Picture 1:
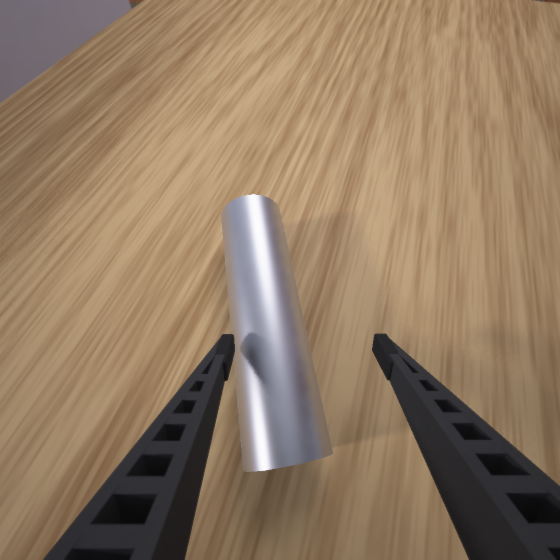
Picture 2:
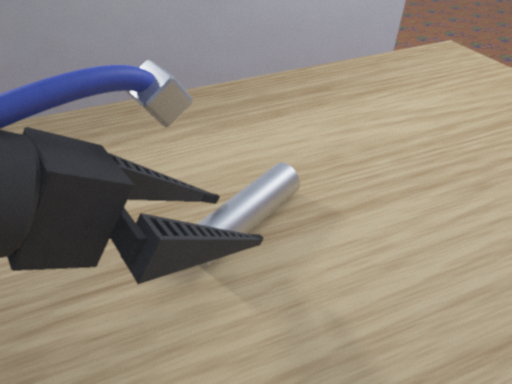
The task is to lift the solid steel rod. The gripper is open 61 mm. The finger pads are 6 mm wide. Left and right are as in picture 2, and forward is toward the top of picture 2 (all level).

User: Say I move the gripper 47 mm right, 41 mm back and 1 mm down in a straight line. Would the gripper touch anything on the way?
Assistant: Yes.
